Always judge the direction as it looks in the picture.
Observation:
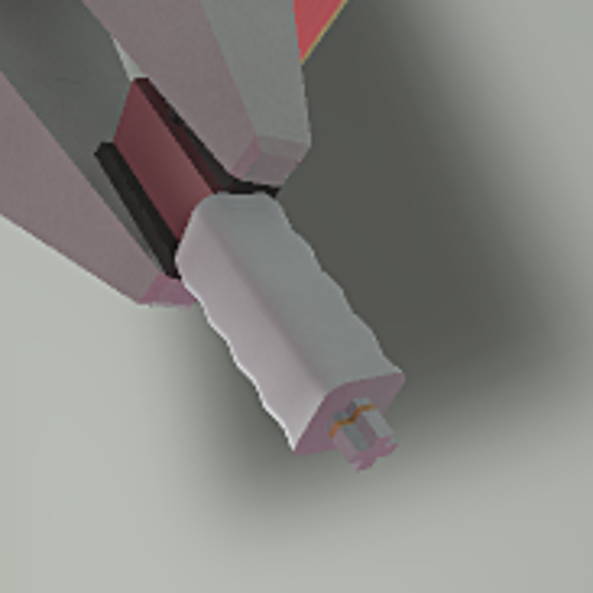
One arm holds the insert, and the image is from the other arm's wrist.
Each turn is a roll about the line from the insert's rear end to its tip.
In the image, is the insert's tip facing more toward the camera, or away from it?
toward

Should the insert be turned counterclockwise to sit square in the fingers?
no

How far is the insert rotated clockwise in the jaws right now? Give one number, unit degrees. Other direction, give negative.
-16
